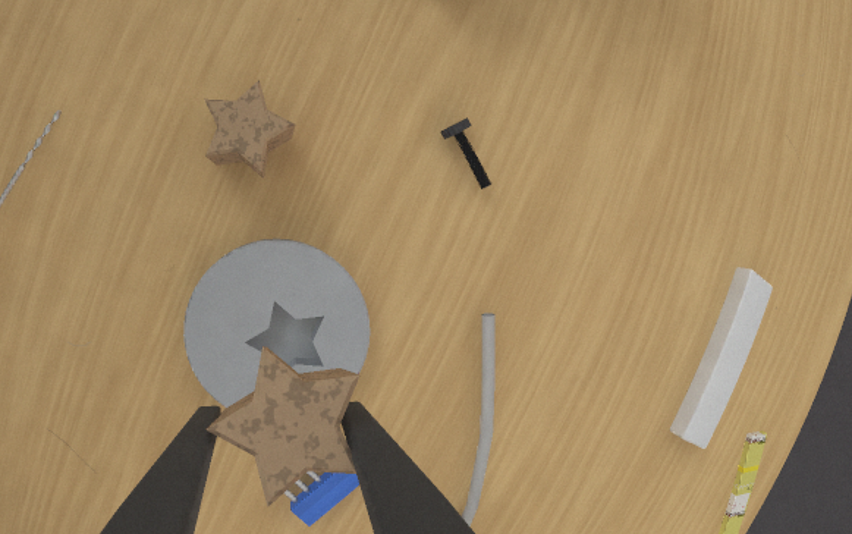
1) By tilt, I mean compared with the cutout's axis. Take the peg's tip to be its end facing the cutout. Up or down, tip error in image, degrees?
Down 14.0°
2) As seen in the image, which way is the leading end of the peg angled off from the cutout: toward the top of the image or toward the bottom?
bottom
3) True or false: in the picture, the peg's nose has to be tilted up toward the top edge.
True
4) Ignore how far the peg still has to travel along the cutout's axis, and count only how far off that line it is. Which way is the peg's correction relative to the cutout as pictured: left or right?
Right
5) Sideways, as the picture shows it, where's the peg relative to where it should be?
Too far left
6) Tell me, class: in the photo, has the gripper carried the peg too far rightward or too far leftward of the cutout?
It has carried it too far leftward.
